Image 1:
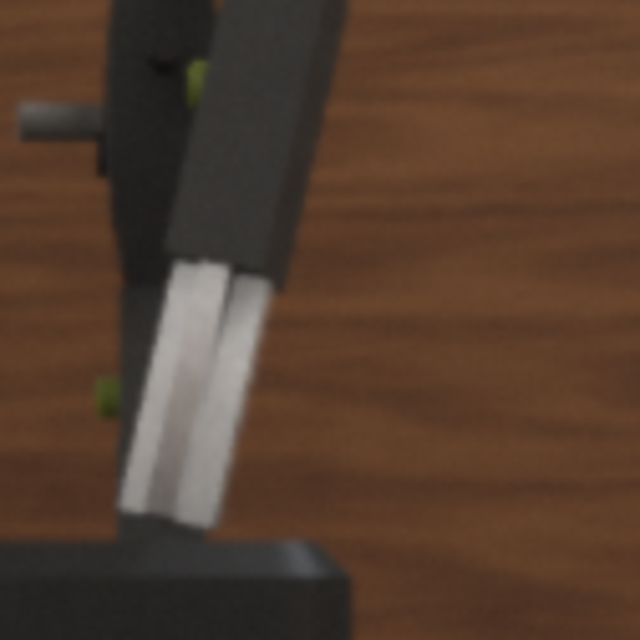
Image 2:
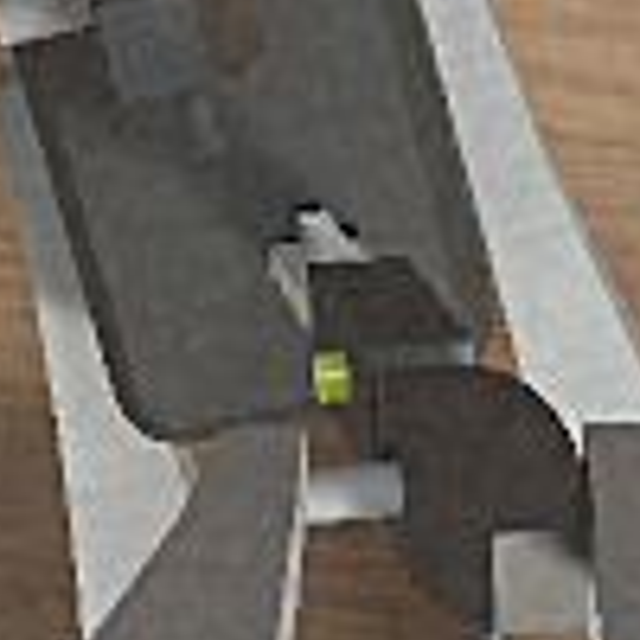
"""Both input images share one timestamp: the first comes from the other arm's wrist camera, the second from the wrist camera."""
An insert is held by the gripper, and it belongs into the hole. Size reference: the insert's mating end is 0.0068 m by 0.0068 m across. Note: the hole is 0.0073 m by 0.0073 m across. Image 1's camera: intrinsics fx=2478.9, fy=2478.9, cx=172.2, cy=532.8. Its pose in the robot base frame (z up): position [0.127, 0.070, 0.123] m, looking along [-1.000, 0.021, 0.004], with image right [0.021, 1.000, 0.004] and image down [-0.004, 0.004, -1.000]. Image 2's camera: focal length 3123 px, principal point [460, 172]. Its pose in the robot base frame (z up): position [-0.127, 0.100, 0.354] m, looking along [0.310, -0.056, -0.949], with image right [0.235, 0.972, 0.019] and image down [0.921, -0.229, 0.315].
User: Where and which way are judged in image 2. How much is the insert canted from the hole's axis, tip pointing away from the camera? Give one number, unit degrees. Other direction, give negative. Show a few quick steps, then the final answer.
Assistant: Tip at [312, 254]
50 mm back along its center line: [458, 461]
If it were straight, that would be at [287, 506]
The difference has a component of 54.2 px toward the camera
At about 14.78 px/mm, that's 54.2 / 14.78 = 3.7 mm
Its rear end leans asin(3.7 / 50) = 4° that way, so its tip points away from the camera
So: 4
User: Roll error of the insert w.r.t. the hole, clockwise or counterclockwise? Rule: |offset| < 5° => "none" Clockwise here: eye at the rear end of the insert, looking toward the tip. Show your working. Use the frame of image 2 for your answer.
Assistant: Across its tip, its midline runs from [269, 257] to [355, 251]
Matched to the hole, that would run from [270, 267] to [354, 241]
So it's rolled about 14° clockwise
So: Clockwise
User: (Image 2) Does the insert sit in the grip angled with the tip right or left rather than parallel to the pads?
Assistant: Left
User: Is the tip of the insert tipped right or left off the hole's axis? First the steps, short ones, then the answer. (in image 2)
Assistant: Tip at [312, 254]
50 mm back along its center line: [458, 461]
If it were straight, that would be at [287, 506]
The difference has a component of 166.0 px right
At about 15.92 px/mm, that's 166.0 / 15.92 = 10.4 mm
Its rear end leans asin(10.4 / 50) = 12° that way, so its tip points left
So: Left
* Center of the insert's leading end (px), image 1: [167, 519]
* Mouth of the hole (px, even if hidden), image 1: [167, 544]
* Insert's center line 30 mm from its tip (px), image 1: [262, 108]
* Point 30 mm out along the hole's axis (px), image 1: [169, 122]
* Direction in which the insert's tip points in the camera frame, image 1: [-0.22, 0.97, -0.03]
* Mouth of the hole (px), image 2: [313, 247]
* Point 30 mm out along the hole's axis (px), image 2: [299, 383]
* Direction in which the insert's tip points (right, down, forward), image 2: [-0.23, -0.23, 0.94]
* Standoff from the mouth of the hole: 1.8 mm
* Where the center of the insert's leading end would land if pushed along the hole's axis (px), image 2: [313, 247]
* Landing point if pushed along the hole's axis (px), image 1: [167, 545]
